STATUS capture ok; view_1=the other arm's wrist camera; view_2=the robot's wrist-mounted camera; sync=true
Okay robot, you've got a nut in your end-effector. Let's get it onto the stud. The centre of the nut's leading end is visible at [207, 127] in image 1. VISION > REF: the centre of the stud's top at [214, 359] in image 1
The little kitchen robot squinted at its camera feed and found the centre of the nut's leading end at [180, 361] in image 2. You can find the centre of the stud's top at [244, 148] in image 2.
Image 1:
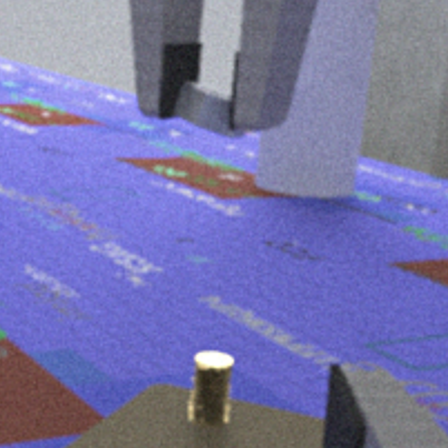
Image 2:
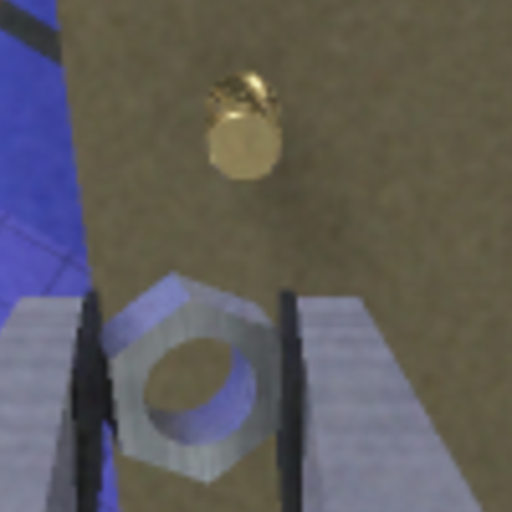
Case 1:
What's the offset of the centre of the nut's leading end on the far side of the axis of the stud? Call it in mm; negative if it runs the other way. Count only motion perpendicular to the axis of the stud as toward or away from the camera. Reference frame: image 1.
2
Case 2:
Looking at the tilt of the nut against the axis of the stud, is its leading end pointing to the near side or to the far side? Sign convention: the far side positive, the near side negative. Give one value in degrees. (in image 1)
-2
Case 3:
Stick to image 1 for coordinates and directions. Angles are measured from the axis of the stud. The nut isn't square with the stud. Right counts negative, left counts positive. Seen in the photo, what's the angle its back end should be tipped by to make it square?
15°
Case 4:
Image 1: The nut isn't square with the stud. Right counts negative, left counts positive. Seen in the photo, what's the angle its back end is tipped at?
-15°
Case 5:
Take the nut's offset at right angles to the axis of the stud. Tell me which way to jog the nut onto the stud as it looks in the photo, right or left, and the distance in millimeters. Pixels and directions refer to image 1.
Right, 6 millimeters
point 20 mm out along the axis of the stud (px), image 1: [223, 265]
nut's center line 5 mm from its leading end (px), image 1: [216, 103]
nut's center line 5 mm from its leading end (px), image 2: [194, 383]
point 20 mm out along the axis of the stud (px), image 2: [249, 224]
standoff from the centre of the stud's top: 46 mm
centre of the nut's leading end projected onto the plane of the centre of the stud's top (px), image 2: [186, 149]
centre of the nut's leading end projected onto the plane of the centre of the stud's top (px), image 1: [187, 353]
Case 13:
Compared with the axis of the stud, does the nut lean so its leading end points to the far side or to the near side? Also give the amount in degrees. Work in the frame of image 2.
8 degrees to the far side
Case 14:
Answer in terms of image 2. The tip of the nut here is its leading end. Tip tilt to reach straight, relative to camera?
8° toward the camera.
